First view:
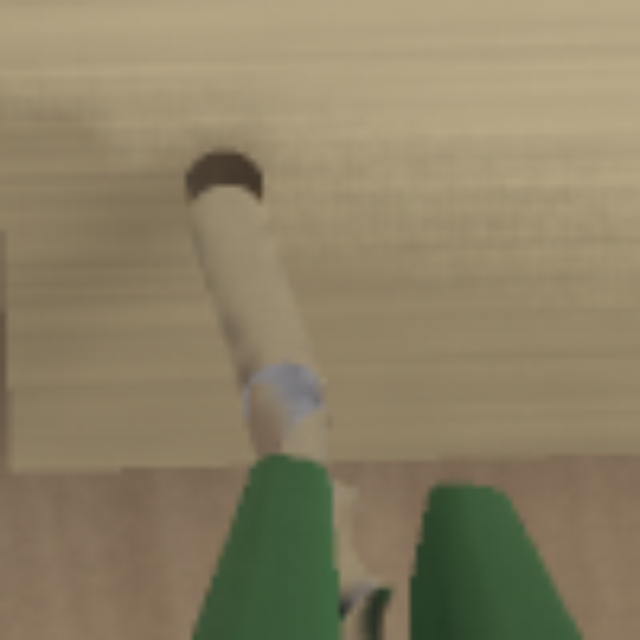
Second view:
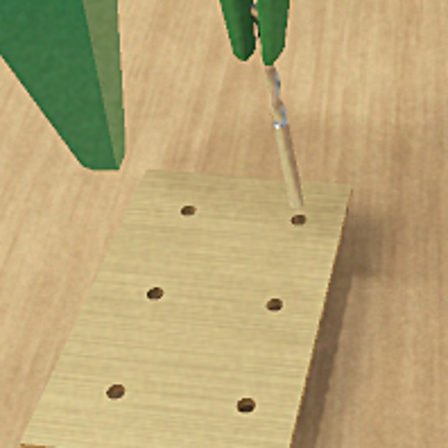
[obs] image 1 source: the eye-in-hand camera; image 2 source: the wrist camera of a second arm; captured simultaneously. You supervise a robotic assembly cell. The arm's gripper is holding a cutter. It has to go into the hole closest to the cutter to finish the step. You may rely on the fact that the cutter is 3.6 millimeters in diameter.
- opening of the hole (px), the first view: [223, 188]
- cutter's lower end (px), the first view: [225, 218]
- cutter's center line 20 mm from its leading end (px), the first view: [271, 362]
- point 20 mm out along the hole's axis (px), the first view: [228, 320]
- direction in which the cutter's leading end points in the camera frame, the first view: [-0.10, -0.21, 0.97]
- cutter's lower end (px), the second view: [297, 204]
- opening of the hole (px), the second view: [298, 220]
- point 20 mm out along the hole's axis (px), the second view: [293, 158]
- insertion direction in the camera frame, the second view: [0.02, 0.76, 0.65]
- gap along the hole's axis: 5.2 mm
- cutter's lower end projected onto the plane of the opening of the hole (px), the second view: [298, 220]
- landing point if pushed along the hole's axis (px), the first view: [224, 187]
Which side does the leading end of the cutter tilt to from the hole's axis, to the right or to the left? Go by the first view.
left
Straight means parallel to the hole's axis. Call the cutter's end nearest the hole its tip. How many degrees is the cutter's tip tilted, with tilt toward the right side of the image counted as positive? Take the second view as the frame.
5°
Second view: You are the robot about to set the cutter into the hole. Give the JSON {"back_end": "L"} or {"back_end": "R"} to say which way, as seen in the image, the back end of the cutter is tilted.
{"back_end": "L"}
